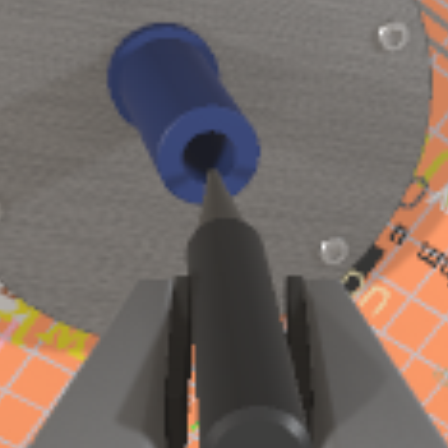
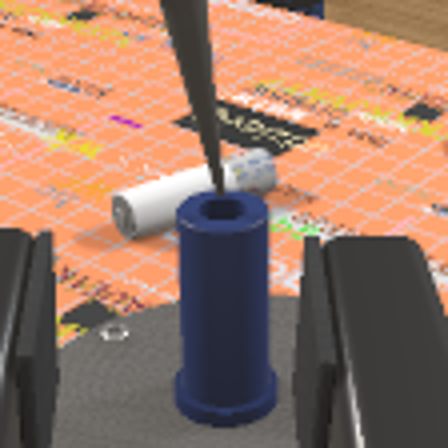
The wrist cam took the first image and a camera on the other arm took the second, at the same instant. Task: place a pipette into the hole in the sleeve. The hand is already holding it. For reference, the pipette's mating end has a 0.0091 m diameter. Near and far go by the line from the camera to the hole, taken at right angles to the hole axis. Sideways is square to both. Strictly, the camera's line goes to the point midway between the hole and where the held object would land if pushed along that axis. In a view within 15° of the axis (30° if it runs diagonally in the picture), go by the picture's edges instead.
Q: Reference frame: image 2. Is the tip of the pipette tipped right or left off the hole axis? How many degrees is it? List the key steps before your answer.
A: Tip at x=221, y=194
30 mm back along its center line: x=192, y=47
If it were straight, that would be at x=218, y=50
The difference has a component of 26.4 px left
At about 5.36 px/mm, that's 26.4 / 5.36 = 4.9 mm
Its rear end leans asin(4.9 / 30) = 9° that way, so its tip points right
Answer: 9 degrees right
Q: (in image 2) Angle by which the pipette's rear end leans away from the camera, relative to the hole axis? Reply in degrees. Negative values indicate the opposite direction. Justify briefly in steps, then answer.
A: If it were straight, the pipette would be seen about 63° from end-on
It's seen about 70° from end-on
Its rear end leans 70 - 63 = 7° away from the camera, so its tip points towards the camera
Answer: 7
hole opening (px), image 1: x=209, y=157
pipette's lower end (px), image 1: x=213, y=174
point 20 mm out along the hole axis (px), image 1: x=235, y=202
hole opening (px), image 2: x=222, y=209
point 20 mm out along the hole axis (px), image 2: x=221, y=116
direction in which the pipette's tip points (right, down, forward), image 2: [0.17, 0.93, 0.33]
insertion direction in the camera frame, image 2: [0.01, 0.90, 0.44]
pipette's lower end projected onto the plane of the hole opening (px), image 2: x=221, y=213
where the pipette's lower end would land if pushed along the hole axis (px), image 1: x=208, y=165
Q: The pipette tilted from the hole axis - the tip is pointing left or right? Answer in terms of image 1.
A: right
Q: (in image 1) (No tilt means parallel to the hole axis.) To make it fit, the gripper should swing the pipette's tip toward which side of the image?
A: Left
